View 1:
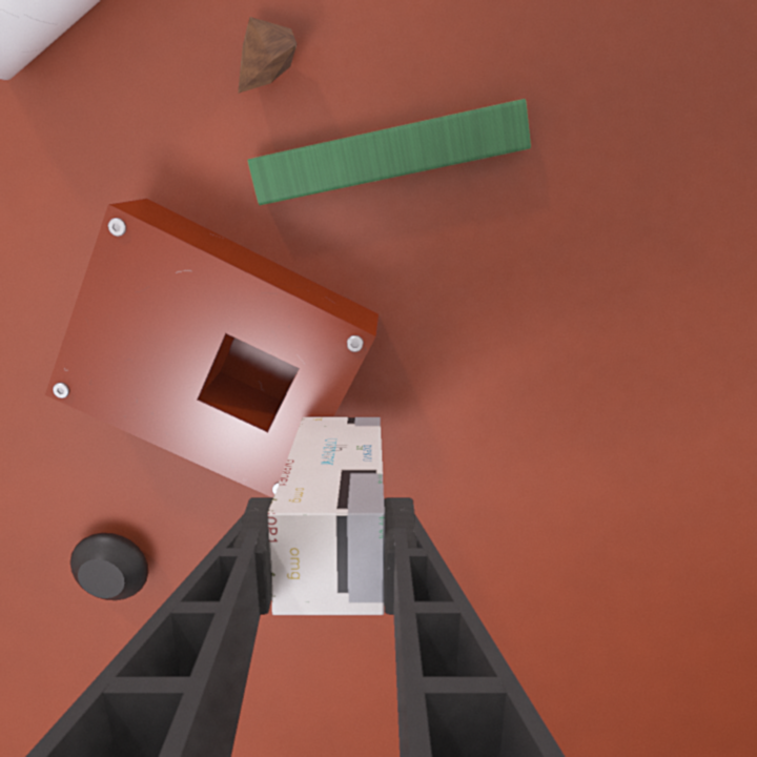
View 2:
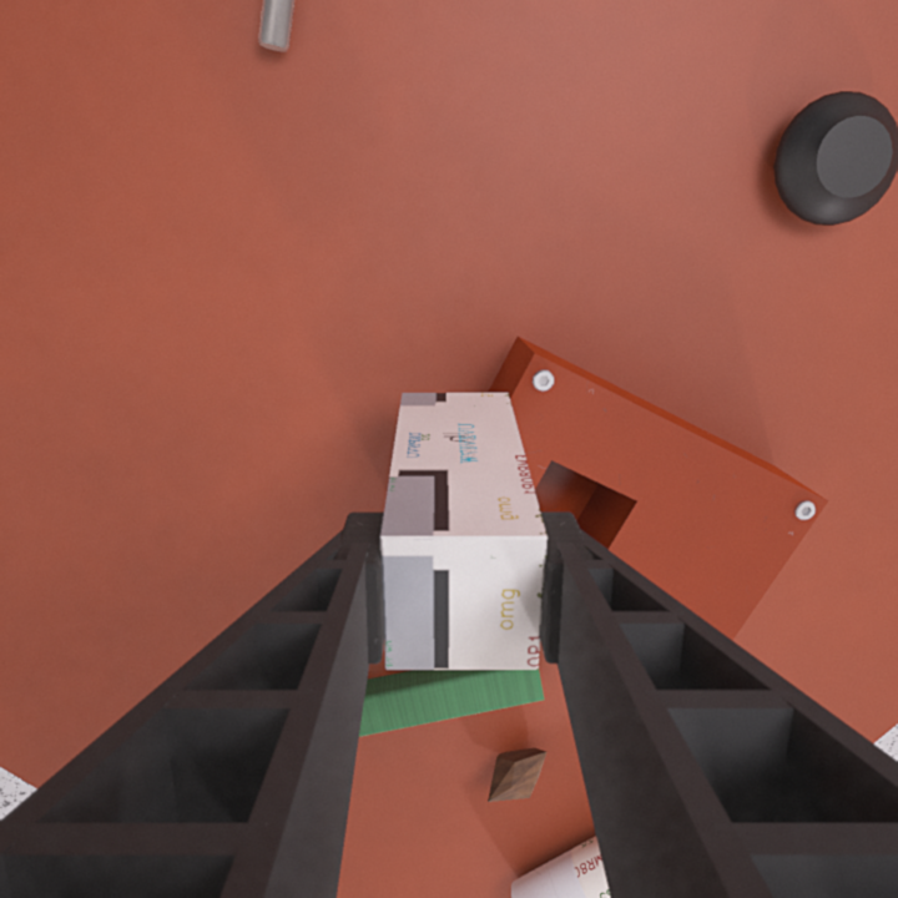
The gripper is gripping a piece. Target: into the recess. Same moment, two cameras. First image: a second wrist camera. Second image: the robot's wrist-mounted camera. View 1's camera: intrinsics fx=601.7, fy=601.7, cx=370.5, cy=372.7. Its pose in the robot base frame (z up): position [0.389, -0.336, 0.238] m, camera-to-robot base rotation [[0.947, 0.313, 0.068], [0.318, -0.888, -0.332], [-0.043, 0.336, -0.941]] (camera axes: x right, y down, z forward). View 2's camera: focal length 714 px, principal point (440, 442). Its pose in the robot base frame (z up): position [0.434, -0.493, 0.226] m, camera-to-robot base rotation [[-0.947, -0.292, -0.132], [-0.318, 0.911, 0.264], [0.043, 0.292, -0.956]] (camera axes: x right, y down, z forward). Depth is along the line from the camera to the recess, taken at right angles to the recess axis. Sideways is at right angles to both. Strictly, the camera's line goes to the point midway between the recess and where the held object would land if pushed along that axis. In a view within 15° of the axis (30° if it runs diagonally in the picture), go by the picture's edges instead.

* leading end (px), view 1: (341, 453)
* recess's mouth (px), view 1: (247, 384)
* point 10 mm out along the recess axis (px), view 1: (240, 394)
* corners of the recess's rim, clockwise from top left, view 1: (225, 332), (299, 368), (268, 433), (196, 400)
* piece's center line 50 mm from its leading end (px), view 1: (333, 515)
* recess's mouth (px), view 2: (570, 522)
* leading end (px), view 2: (454, 440)
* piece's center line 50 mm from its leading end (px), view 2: (459, 530)
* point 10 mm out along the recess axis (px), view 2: (578, 536)
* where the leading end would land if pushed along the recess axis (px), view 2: (454, 438)
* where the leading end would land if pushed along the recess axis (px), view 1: (342, 450)

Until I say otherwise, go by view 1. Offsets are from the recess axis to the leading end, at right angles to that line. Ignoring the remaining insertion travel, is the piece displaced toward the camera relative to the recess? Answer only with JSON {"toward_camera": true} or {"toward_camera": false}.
{"toward_camera": false}

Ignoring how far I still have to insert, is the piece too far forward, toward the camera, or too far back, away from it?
It's too far back.

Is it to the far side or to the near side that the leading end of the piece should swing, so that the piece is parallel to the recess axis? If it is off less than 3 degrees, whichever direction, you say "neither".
near side

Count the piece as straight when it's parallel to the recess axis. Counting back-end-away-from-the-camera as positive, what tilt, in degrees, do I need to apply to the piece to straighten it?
6 degrees

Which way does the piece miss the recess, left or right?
right

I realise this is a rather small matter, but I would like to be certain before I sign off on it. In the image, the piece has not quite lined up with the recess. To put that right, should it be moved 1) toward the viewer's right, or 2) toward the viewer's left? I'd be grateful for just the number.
2

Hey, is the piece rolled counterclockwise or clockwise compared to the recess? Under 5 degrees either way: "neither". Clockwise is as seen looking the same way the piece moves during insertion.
counterclockwise

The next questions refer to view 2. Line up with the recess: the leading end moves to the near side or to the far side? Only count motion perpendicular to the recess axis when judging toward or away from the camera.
far side

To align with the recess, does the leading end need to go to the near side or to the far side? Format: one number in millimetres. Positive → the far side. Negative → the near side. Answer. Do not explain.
+38
